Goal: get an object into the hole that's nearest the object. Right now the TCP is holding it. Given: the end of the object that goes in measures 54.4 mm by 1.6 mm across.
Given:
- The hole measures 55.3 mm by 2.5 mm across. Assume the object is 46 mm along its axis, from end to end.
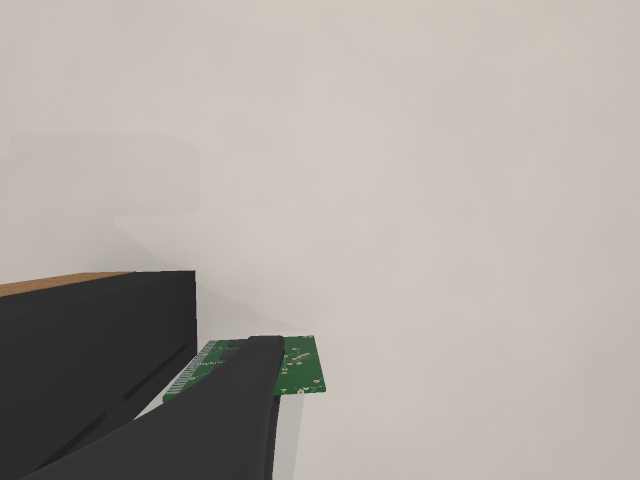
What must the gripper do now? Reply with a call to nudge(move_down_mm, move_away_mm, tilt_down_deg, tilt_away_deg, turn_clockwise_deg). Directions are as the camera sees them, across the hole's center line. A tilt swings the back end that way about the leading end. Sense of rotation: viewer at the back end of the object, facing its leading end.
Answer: nudge(-0.4, 1.1, 1, -3, 0)
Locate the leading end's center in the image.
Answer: (190, 364)
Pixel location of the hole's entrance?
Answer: (164, 364)
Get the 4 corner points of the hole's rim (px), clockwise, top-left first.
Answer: (123, 395), (190, 339), (190, 344), (123, 404)
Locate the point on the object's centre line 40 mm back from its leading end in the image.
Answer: (302, 358)
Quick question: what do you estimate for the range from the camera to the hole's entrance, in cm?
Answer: 14.4 cm
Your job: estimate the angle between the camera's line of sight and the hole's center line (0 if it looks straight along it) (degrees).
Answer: 68°
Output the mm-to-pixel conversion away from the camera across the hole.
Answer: 1.1
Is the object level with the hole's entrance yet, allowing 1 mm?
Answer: no
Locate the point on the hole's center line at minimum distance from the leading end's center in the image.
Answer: (191, 363)
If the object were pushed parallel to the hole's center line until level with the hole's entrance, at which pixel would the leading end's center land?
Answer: (163, 365)
